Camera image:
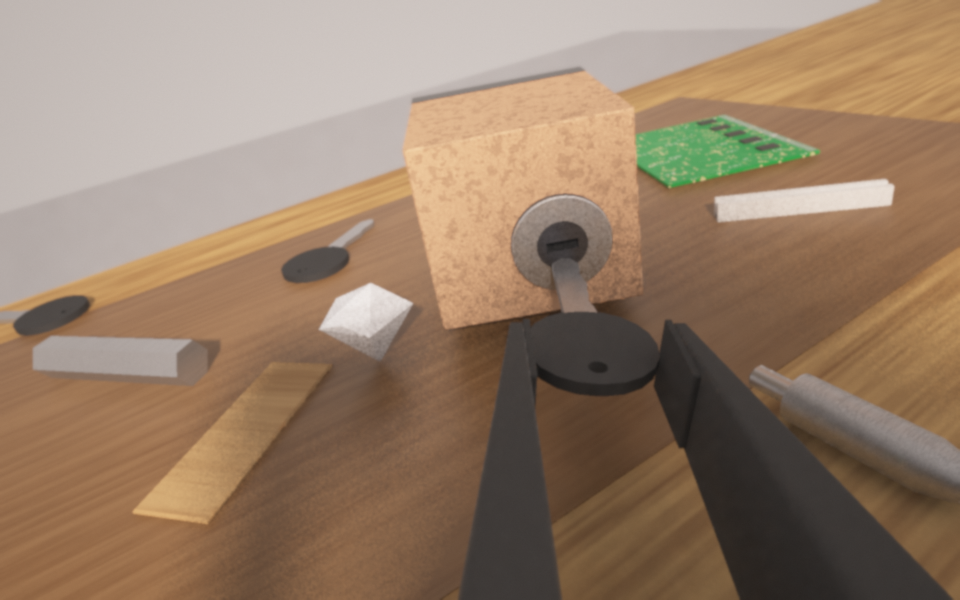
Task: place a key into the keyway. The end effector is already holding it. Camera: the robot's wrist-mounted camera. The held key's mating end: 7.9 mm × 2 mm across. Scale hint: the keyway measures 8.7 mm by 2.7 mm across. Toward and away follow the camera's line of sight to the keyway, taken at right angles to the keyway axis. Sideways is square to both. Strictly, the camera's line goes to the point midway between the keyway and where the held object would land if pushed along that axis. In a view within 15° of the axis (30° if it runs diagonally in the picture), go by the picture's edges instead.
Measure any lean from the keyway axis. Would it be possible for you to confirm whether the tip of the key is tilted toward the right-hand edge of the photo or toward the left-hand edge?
It is tilted toward the right-hand edge.

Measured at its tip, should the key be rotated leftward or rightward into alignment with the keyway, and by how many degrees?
Leftward, 3.0°

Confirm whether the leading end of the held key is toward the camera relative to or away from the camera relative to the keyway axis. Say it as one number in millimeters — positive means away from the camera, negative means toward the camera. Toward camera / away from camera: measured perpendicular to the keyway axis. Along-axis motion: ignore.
4.8

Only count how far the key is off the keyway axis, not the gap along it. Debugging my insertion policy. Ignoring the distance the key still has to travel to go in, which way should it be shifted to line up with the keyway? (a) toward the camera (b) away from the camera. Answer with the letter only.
a

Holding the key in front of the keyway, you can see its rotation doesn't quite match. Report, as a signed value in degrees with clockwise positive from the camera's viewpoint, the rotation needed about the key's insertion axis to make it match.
-10.1 degrees

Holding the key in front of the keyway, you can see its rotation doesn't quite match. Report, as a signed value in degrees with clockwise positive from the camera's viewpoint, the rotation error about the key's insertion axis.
+10.1 degrees

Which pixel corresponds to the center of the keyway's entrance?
(562, 245)

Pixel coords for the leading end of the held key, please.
(565, 261)

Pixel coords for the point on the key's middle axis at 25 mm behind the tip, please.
(578, 307)

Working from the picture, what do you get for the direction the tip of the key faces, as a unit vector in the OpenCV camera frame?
[0.00, -0.48, 0.88]

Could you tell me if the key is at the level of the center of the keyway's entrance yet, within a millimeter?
Yes

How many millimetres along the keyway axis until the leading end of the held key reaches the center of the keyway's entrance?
0.2 mm

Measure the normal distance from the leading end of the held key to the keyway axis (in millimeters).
4.9 mm
